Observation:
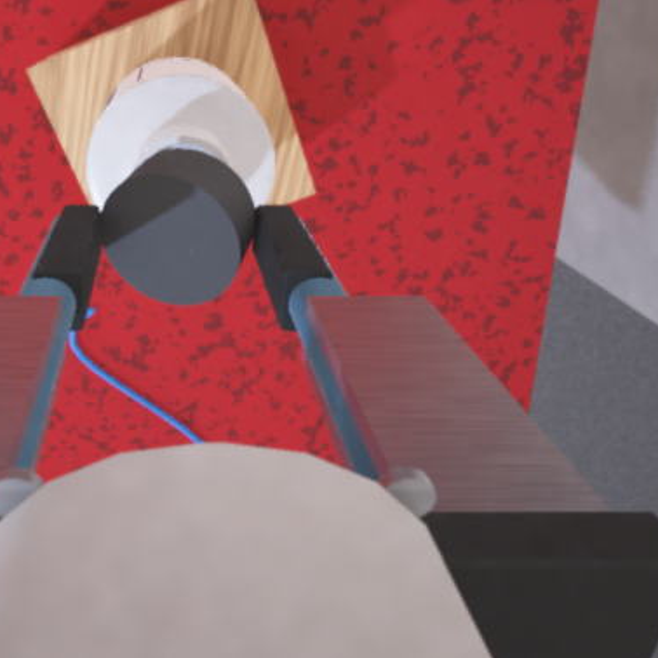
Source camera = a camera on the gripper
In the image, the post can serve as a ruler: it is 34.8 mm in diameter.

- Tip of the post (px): [182, 185]
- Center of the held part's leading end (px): [189, 212]
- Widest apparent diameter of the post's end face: 101 px
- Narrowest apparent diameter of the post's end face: 95 px
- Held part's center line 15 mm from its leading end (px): [171, 237]
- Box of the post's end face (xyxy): [131, 136, 232, 232]
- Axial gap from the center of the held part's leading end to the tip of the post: 23.9 mm
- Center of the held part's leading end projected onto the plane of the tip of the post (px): [185, 185]
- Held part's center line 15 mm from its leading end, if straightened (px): [191, 232]

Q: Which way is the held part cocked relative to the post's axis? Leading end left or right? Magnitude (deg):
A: Right, 22 degrees

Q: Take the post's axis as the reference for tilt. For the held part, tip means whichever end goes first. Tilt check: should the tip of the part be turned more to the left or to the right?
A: left

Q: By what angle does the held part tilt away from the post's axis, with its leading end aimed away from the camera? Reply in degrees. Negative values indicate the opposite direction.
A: -5
